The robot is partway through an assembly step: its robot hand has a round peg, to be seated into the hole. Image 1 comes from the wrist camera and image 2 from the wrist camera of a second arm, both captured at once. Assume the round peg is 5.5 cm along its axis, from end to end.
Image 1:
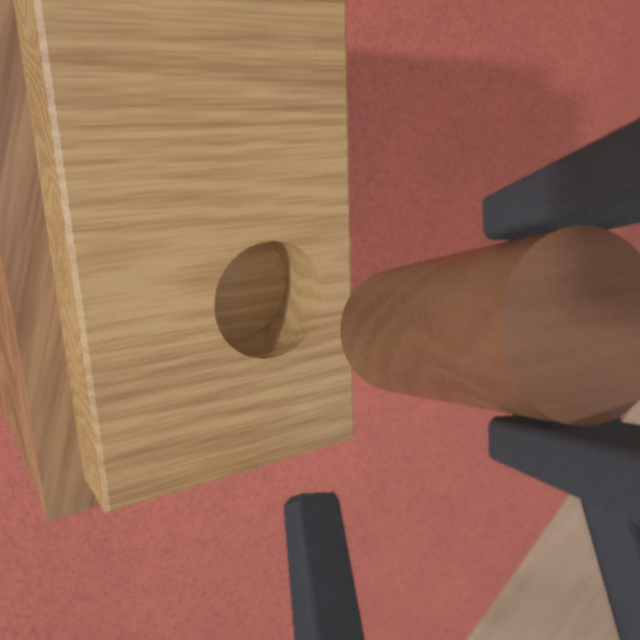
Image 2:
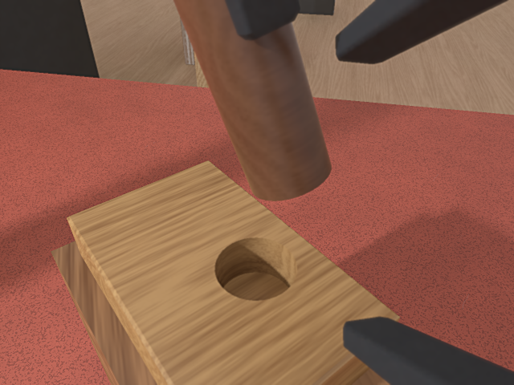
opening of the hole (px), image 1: (270, 301)
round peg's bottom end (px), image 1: (398, 330)
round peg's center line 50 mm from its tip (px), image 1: (558, 326)
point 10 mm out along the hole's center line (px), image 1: (291, 310)
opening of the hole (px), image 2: (255, 266)
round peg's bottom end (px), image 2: (290, 175)
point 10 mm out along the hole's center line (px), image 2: (255, 244)
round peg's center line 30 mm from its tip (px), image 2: (256, 77)
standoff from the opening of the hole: 31.7 mm
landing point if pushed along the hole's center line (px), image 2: (285, 252)
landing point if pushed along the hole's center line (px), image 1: (316, 297)
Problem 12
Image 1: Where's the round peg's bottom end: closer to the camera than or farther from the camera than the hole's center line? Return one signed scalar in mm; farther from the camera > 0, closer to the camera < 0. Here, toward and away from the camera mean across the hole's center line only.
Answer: 10.8
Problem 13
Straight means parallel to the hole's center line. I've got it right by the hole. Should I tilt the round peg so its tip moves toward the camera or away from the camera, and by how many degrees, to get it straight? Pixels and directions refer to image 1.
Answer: Tip toward the camera, 18°
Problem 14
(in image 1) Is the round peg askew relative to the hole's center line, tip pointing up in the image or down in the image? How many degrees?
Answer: down, 9°
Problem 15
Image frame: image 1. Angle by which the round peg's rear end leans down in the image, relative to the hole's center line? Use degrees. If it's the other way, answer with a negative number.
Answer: -9
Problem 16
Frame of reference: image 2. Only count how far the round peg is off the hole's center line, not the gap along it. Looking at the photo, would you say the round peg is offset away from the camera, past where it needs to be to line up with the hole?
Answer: Yes
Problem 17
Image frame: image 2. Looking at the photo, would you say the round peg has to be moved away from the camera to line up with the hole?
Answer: No
